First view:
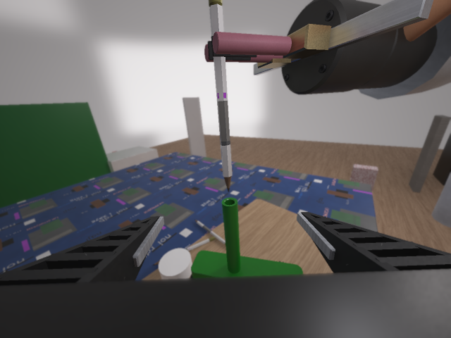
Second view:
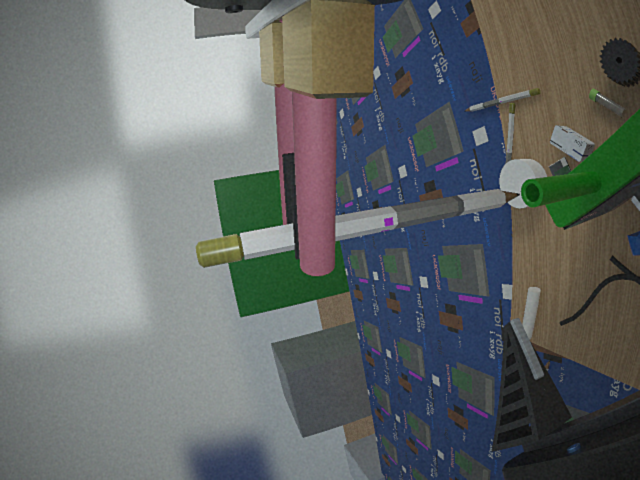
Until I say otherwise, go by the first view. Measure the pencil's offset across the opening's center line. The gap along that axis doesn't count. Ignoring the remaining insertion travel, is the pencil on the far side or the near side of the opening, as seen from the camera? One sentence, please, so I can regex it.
It is on the far side.
